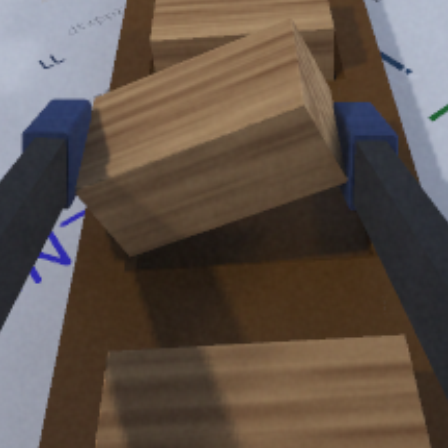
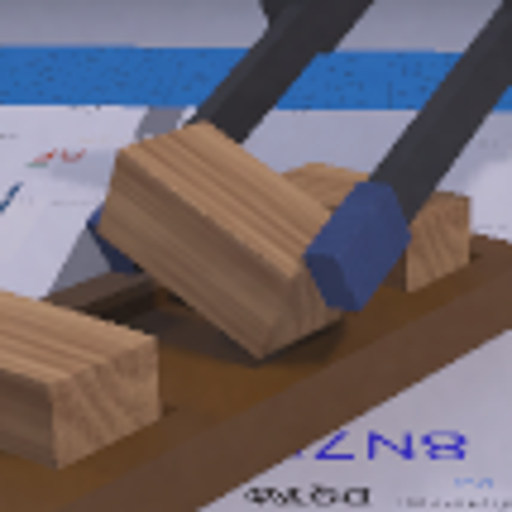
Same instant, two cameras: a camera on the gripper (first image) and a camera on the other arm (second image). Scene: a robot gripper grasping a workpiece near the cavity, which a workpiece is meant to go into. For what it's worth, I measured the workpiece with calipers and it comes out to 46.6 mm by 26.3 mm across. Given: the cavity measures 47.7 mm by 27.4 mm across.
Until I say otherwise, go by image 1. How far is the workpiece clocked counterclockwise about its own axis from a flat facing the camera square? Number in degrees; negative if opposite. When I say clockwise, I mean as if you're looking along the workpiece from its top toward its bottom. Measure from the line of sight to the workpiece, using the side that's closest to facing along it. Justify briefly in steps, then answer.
Across its bottom, its midline runs from (137, 205) to (339, 132)
Square to the camera, that would run from (141, 239) to (324, 104)
So it's rolled about 24° clockwise
So: -24
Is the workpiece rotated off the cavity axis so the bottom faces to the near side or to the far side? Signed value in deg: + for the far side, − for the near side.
-1
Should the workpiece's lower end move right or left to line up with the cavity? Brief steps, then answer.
Bottom at (234, 170), cavity at (251, 201)
Gap along the axis ≈ 9.7 mm
Pushed straight in, it lands at (237, 202)
Its miss has a component of 13.4 px left
Scale that way ≈ 4.65 px/mm
Offset = 13.4 / 4.65 = 2.9 mm
So: right
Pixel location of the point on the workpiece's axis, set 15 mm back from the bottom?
(201, 122)
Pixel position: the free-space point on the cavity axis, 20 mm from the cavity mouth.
(245, 133)
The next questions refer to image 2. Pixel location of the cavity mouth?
(208, 317)
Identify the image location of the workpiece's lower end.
(218, 276)
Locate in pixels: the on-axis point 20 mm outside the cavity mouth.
(205, 227)
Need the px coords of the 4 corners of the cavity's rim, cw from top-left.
(82, 310), (169, 275), (336, 323), (254, 364)
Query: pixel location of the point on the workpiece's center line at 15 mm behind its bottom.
(236, 218)
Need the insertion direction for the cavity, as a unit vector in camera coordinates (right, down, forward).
[-0.02, 0.90, 0.43]
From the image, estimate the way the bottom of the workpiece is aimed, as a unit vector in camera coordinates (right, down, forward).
[-0.32, 0.73, 0.60]
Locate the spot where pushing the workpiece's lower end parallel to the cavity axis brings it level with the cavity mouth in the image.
(219, 320)
